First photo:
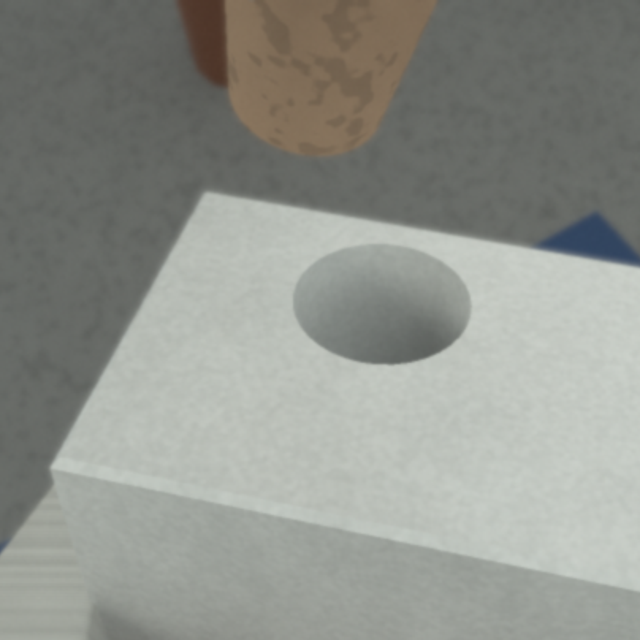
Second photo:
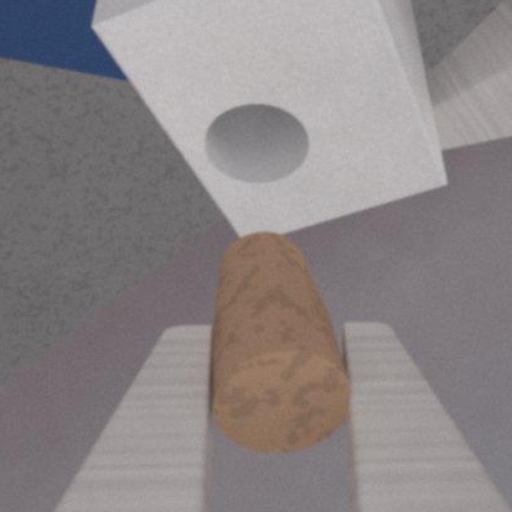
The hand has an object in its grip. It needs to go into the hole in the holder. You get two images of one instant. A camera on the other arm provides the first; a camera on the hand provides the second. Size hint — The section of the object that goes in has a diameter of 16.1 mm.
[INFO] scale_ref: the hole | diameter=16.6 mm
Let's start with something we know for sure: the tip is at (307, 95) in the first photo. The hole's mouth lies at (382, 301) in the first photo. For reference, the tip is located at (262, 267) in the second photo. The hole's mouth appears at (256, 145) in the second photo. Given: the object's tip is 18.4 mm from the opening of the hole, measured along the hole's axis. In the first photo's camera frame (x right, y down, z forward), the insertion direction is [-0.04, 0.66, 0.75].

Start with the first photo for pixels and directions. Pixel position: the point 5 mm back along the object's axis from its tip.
(316, 48)
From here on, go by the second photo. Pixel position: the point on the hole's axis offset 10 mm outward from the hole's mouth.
(256, 190)
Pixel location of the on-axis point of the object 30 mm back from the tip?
(283, 404)
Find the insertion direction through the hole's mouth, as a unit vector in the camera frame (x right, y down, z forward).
[-0.03, -0.78, 0.63]
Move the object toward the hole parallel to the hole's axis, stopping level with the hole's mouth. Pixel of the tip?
(262, 182)
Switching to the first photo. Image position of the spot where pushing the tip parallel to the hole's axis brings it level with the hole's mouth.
(308, 268)
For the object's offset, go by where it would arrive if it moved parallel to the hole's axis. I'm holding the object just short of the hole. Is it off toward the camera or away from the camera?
It's off away from the camera.
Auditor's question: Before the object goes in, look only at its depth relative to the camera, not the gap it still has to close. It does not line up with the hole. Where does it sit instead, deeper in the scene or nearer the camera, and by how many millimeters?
Deeper in the scene, 4.2 mm
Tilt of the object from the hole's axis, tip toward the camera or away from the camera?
away
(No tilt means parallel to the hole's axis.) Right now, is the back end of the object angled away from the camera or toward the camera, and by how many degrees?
Toward the camera, 13 degrees
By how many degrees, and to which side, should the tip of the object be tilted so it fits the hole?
10° to the right
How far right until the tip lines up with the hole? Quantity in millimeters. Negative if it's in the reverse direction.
6.9
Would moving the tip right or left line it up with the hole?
right
